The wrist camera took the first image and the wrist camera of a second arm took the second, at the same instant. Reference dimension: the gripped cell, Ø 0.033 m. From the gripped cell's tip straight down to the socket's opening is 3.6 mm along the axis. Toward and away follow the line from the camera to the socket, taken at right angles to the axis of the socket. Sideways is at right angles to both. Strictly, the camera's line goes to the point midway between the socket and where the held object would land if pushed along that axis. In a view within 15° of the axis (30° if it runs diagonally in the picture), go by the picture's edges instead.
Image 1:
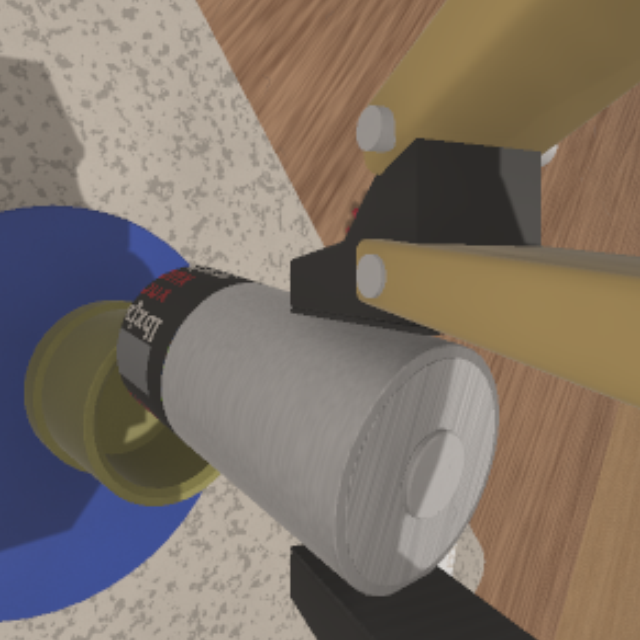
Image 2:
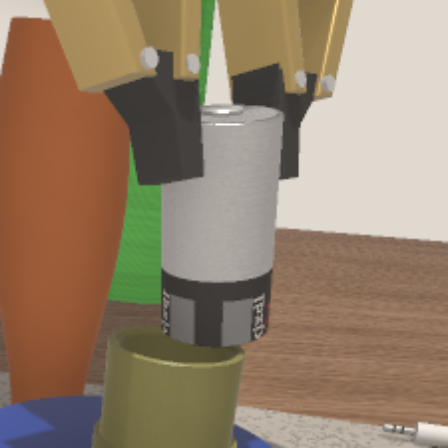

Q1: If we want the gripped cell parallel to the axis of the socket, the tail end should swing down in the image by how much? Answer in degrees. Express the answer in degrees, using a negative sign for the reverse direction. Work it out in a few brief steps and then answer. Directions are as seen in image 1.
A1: Leading end at [188, 340]
50 mm back along its center line: [363, 435]
If it were straight, that would be at [367, 377]
The difference has a component of 56.0 px down in the image
At about 7.15 px/mm, that's 56.0 / 7.15 = 7.8 mm
Its tail end leans asin(7.8 / 50) = 9° that way, so its leading end points up in the image
Answer: -9
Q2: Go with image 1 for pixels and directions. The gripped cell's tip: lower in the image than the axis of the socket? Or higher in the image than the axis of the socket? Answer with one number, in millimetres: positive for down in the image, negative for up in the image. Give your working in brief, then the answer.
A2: Leading end at [188, 340], socket at [176, 410]
Gap along the axis ≈ 3.6 mm
Pushed straight in, it lands at [180, 338]
Its miss has a component of 69.6 px up in the image
Scale that way ≈ 4.61 px/mm
Offset = 69.6 / 4.61 = 15.1 mm
Answer: -15.1
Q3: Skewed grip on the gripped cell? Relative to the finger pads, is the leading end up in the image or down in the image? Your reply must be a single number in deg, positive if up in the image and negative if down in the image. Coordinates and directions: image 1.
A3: +10
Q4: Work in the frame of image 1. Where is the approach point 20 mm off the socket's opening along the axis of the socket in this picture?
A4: [227, 432]
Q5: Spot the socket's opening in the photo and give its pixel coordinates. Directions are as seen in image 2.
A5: [176, 344]
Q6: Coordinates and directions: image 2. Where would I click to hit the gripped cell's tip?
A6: [214, 327]
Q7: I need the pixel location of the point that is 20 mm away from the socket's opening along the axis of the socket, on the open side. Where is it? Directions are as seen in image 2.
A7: [185, 277]
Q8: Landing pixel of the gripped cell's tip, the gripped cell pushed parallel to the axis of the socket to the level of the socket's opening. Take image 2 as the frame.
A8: [212, 338]
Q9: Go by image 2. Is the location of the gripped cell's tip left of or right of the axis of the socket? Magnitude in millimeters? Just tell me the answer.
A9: 10.7 mm right
